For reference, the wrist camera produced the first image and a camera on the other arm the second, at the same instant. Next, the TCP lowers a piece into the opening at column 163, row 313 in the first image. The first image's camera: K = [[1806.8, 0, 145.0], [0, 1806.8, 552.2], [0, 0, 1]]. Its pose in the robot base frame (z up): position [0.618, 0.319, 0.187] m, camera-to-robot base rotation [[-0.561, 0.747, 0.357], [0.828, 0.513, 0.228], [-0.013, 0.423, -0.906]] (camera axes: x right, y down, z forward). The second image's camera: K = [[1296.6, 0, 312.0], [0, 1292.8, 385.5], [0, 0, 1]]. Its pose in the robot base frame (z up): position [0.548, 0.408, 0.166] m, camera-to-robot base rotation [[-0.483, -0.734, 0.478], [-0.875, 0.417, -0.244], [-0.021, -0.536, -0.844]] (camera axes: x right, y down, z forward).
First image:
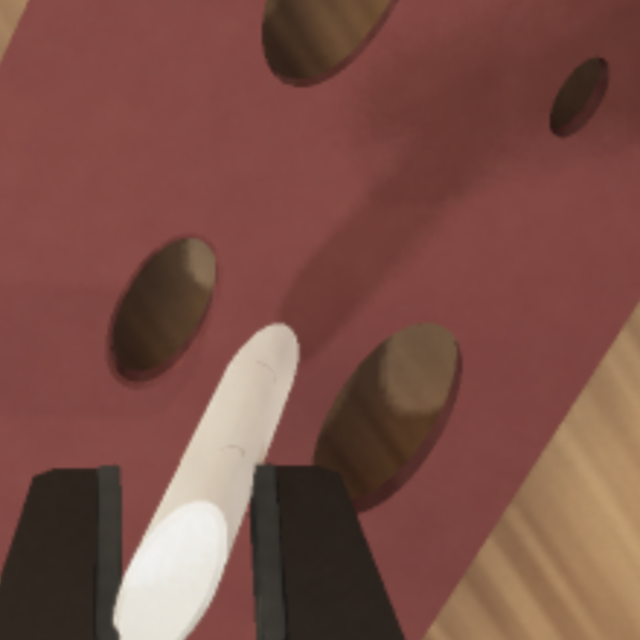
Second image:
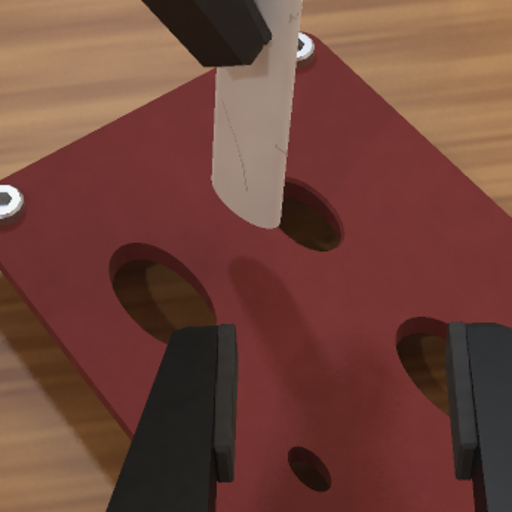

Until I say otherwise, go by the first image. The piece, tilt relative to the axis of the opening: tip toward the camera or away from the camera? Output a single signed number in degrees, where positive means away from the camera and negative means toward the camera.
3
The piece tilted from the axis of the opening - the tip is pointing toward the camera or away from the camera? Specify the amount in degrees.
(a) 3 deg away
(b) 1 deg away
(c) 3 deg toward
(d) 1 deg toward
a
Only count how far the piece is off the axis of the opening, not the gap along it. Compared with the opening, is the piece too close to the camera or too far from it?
Too far
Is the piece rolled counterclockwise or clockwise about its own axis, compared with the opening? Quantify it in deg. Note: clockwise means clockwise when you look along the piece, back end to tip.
Counterclockwise, 2 deg
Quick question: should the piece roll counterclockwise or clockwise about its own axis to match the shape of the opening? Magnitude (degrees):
Clockwise, 2 deg
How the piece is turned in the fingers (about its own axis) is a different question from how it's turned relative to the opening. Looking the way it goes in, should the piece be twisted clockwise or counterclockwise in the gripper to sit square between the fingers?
It should be twisted counterclockwise in the gripper.
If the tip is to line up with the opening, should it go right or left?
Left
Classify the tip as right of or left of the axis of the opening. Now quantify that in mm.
Right, 8.5 mm
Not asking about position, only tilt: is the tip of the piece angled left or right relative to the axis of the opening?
Right
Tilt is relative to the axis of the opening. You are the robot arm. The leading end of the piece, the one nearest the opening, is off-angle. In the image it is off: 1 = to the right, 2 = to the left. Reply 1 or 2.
1
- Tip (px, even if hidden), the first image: (254, 388)
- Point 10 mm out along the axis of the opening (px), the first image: (163, 344)
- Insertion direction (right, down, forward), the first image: [0.01, -0.42, 0.91]
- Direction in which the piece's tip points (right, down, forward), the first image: [0.18, -0.38, 0.91]
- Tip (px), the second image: (245, 201)
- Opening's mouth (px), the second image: (302, 213)
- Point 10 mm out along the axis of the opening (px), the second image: (300, 169)
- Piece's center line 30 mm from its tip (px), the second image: (258, 25)
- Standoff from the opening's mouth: 9.7 mm
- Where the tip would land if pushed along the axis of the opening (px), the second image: (249, 243)
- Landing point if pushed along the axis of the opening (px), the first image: (250, 355)
